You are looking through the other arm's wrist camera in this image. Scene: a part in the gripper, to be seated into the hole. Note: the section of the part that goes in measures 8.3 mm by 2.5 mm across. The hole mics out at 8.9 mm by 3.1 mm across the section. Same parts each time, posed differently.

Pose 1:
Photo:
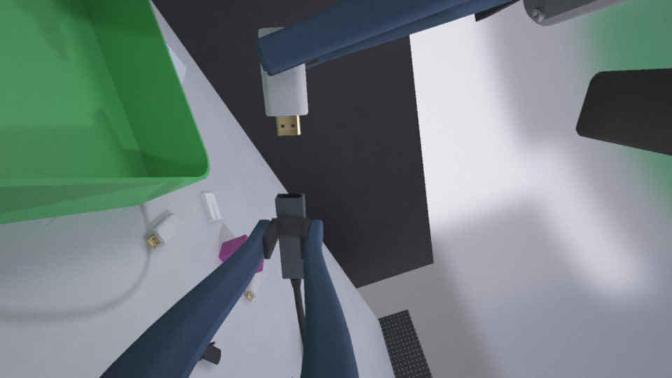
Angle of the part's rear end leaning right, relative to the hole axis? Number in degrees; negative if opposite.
-1.4

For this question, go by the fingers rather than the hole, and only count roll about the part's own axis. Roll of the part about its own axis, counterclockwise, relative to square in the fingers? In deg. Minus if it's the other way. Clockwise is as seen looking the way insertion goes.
0.0

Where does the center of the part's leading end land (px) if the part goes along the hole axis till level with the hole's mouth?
(293, 200)

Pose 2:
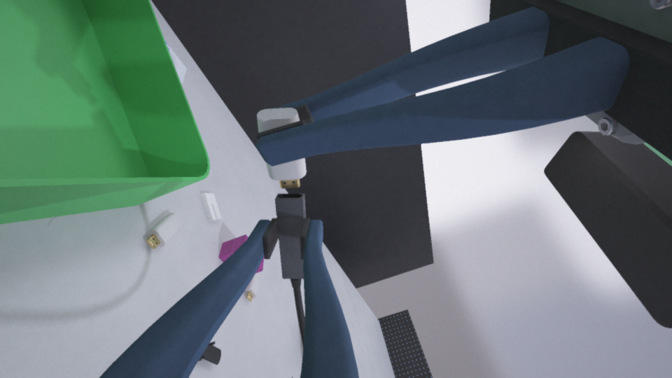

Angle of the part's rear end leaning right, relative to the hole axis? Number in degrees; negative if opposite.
-4.4

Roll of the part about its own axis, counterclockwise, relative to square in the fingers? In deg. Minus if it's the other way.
5.5

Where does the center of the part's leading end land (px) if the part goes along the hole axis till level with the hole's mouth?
(290, 194)

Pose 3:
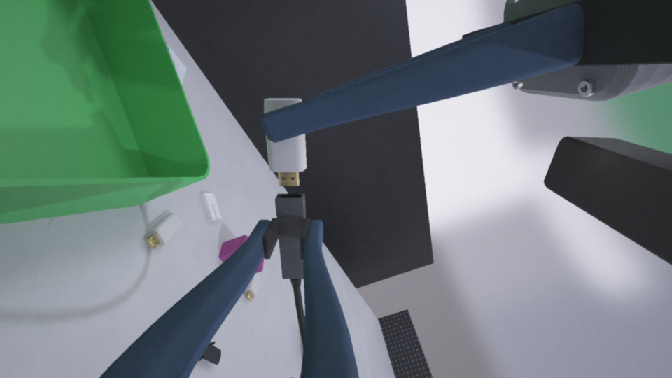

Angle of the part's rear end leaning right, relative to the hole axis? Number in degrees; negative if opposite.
0.0

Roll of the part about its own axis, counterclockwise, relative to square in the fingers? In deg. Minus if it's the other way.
0.0

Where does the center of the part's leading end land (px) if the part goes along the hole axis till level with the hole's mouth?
(290, 195)
